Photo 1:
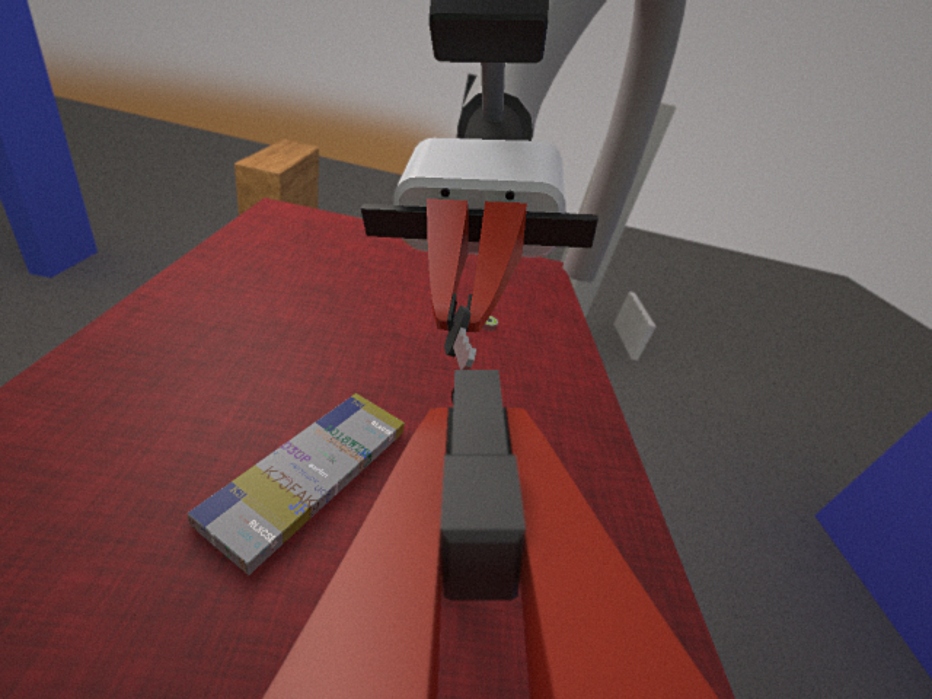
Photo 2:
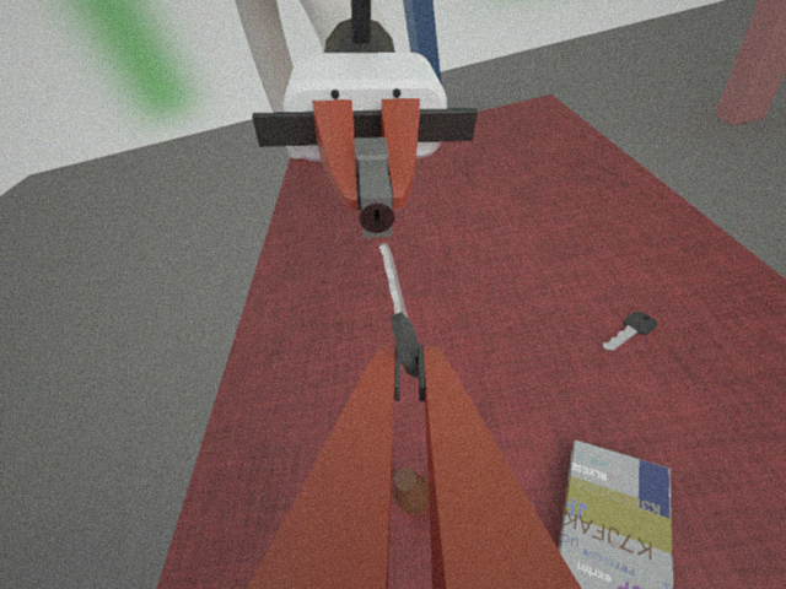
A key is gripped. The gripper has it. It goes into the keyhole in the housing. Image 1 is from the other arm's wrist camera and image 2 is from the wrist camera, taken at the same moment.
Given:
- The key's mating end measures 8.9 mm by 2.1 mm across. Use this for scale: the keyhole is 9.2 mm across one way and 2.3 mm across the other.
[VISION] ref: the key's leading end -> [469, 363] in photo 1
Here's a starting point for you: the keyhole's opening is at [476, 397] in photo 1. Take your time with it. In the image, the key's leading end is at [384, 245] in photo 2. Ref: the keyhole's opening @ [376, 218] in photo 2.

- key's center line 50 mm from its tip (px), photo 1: [455, 326]
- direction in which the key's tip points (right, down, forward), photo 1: [0.12, 0.29, -0.95]
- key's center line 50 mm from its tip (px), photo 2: [414, 369]
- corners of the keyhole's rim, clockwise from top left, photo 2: [373, 209], [379, 209], [379, 227], [374, 227]
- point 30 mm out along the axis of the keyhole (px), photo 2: [382, 266]
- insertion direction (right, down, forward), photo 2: [-0.09, -0.72, 0.69]
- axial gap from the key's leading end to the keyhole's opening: 18 mm
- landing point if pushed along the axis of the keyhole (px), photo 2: [381, 218]
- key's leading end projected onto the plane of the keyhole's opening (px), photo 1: [470, 396]
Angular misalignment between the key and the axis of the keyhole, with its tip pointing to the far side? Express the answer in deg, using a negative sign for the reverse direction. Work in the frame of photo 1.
-15
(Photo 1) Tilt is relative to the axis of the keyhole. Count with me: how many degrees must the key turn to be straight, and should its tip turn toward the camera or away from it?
15 degrees, away from the camera.
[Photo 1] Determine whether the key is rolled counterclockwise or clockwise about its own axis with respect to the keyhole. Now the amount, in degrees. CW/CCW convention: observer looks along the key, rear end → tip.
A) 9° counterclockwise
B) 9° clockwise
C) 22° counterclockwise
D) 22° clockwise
C
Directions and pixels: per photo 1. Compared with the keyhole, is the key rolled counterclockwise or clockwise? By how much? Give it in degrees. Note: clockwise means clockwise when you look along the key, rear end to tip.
counterclockwise, 22°
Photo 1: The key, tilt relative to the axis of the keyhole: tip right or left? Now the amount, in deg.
right, 7°
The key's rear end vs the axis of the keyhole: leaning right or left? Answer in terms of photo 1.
left
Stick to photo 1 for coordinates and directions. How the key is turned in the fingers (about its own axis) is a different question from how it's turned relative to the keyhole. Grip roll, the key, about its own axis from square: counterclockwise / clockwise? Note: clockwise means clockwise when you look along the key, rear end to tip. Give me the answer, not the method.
counterclockwise
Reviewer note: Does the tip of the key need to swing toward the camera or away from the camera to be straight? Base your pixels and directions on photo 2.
The tip needs to swing 15° away from the camera.
